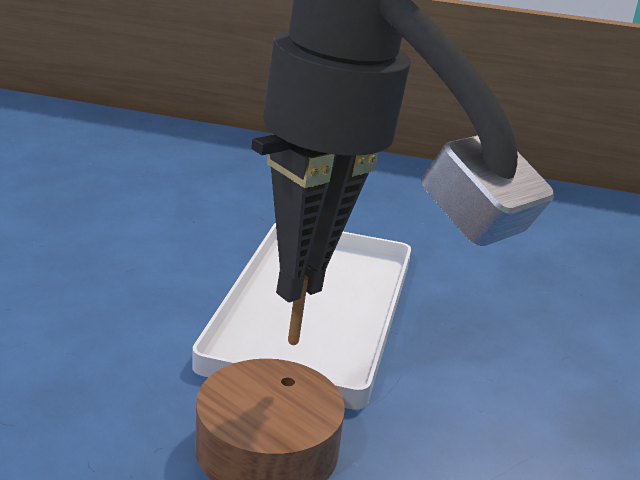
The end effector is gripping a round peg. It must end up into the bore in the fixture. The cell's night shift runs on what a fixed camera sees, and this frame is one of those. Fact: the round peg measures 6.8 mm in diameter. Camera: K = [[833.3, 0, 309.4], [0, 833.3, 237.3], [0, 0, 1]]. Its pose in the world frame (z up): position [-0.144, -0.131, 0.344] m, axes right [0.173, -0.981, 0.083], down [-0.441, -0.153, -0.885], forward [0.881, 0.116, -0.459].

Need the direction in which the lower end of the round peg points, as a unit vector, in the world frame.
[-0.05, 0.04, -1.00]
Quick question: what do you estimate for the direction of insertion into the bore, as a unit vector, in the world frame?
[0.00, 0.00, -1.00]
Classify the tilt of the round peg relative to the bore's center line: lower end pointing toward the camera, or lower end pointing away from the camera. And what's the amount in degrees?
toward, 2.3 degrees
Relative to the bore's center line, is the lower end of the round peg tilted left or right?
left
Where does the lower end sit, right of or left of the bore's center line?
right
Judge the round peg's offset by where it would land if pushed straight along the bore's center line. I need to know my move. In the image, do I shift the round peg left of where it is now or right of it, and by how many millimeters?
Left of it, 1.0 mm
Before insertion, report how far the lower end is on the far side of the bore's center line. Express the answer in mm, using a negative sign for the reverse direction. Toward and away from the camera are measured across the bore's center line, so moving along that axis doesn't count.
0.9
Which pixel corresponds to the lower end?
[292, 344]
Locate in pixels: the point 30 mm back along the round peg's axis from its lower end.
[299, 300]
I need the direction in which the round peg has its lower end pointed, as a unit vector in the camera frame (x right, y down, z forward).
[-0.13, 0.90, 0.42]
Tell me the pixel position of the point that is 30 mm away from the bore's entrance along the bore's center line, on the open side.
[291, 340]
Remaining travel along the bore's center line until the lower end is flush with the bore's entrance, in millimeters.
27.0 mm
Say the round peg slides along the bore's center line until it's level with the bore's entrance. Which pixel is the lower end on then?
[289, 381]
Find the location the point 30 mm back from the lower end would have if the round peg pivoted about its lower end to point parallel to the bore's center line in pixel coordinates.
[296, 301]
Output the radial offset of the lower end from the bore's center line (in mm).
1.4 mm
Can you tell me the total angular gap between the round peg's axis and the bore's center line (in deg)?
3.4 degrees
